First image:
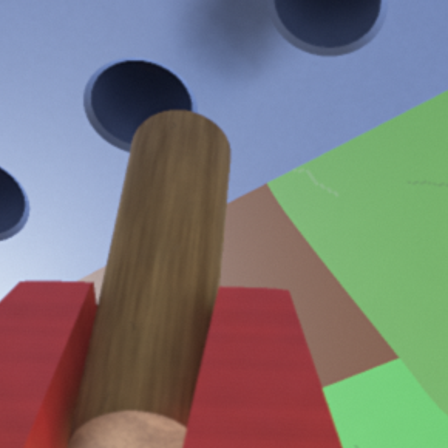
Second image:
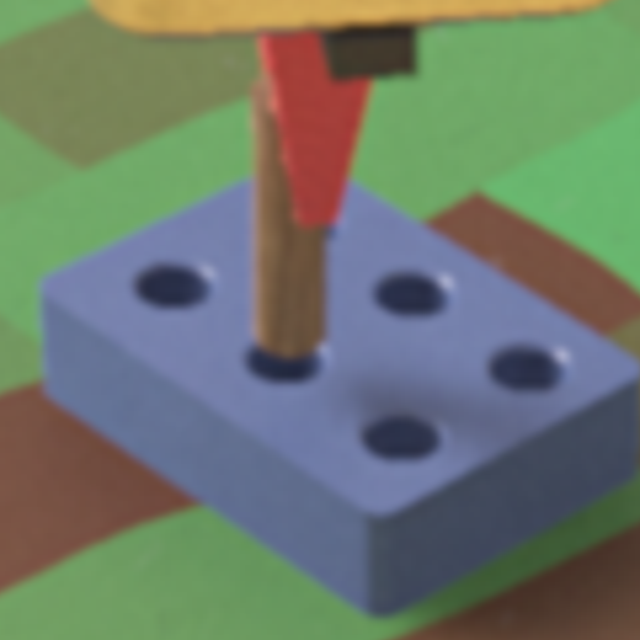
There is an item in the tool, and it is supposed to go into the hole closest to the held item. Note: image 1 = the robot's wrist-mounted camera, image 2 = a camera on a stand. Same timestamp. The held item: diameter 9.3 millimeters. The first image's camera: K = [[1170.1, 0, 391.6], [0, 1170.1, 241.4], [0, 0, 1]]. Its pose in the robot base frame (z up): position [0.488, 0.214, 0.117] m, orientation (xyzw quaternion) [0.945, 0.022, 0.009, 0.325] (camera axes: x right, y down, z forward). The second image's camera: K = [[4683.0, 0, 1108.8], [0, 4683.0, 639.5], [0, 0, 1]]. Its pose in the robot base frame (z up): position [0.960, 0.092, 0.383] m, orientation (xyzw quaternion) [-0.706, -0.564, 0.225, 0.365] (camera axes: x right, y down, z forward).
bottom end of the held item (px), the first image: (181, 152)
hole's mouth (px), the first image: (140, 107)
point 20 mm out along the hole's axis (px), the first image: (101, 230)
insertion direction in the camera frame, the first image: [0.00, -0.62, 0.79]
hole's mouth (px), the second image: (286, 358)
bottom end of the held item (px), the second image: (291, 333)
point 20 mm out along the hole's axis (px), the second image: (283, 231)
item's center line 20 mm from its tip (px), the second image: (290, 209)
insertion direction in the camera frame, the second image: [-0.09, 0.77, 0.63]
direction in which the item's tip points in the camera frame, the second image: [-0.11, 0.73, 0.67]
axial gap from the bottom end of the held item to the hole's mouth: 7.7 mm
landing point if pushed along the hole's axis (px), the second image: (292, 382)
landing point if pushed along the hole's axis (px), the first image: (192, 109)
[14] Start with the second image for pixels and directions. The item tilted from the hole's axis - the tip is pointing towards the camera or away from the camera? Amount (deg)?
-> away, 3.2°
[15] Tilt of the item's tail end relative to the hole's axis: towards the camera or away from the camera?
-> towards
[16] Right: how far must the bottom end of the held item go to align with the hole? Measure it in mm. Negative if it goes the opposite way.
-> -0.7
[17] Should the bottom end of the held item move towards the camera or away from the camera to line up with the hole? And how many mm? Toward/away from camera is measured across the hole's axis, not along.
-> away, 5.1 mm
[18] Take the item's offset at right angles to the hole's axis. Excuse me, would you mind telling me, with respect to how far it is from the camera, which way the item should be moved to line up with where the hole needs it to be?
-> Farther from the camera
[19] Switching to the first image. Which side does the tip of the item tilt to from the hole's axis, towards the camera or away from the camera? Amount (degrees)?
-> away, 1.3°
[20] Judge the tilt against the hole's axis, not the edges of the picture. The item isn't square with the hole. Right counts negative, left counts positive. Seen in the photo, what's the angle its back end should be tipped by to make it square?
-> 3.0°
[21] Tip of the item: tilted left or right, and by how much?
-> Left by 3.0°
